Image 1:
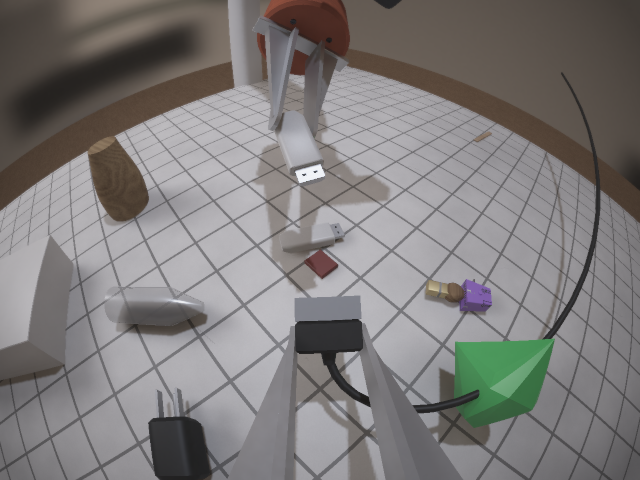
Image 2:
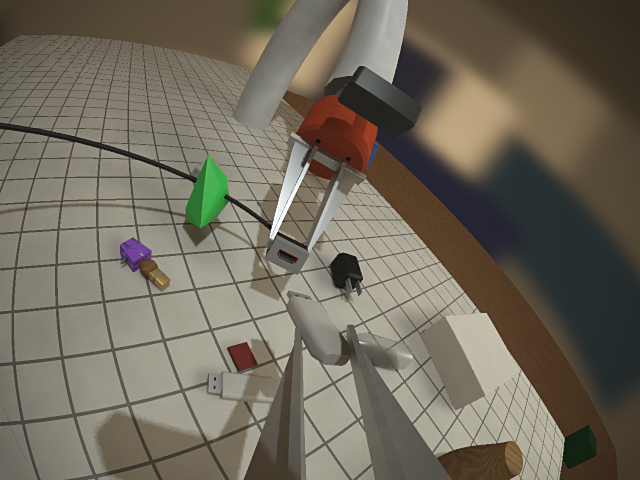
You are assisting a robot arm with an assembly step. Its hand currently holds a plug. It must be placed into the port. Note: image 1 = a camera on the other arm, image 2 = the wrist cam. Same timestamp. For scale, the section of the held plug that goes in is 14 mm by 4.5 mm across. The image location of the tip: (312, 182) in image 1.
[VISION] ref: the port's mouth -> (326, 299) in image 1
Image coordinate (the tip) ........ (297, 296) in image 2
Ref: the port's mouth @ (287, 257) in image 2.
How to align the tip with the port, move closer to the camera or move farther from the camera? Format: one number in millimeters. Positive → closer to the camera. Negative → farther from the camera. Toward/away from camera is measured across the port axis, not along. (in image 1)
-0.9

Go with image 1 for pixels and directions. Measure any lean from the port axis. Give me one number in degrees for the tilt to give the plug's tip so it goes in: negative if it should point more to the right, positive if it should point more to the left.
+18°

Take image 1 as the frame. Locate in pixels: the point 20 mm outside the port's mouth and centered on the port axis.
(324, 257)

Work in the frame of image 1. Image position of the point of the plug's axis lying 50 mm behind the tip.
(285, 116)

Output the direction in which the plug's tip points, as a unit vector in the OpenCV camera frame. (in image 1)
[0.34, 0.90, -0.28]

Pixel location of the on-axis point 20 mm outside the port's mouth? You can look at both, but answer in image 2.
(287, 267)

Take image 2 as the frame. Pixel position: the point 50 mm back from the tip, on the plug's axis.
(336, 359)

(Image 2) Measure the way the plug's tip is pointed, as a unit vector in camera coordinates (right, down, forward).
[-0.39, -0.39, 0.84]

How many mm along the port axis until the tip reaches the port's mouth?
60.4 mm

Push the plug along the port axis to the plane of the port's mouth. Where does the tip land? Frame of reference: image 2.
(293, 259)

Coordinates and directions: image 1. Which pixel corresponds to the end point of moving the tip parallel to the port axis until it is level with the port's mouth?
(316, 299)

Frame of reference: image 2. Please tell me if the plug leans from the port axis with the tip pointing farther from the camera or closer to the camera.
closer

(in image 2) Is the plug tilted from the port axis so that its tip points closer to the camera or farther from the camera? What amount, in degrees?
closer, 9°
